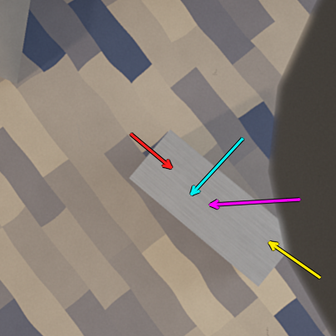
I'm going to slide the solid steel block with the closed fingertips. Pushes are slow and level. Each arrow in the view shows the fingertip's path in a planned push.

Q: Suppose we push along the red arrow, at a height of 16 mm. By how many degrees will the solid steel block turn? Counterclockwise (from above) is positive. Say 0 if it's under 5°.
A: 0
